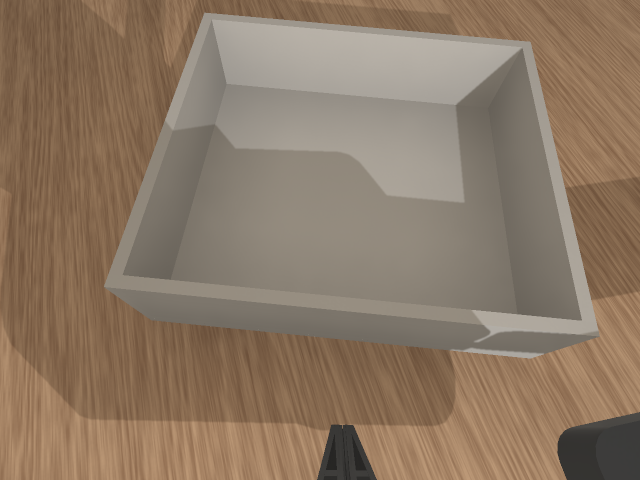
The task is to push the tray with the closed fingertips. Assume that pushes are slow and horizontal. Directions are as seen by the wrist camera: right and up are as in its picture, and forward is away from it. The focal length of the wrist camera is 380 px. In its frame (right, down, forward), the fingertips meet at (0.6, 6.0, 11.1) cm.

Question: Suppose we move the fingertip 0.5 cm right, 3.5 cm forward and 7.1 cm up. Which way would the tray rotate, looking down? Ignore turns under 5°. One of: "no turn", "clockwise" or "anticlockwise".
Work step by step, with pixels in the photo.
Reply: The push goes from (340, 446) to (349, 213).
In the photo, it goes mostly up.
The center of mass is at (352, 180).
The push's line passes through the center of mass.
Pushing up, through the center of mass, slides it with almost no turn.
Answer: no turn

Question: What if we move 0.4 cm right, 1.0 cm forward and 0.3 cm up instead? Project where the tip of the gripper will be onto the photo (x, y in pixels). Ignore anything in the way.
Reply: (352, 422)
